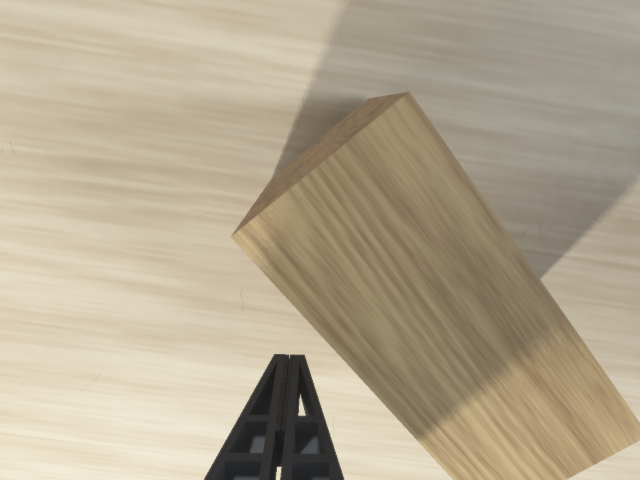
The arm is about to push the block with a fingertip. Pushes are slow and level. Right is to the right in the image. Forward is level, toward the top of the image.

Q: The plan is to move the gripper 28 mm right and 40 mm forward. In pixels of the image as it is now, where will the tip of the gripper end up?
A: (376, 260)

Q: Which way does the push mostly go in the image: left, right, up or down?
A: up

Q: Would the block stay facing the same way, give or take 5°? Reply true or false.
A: false

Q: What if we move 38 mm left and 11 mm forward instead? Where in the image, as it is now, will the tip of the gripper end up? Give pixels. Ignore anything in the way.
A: (174, 342)

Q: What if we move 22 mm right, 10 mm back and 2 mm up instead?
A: (353, 400)

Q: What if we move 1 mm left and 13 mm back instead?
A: (287, 401)
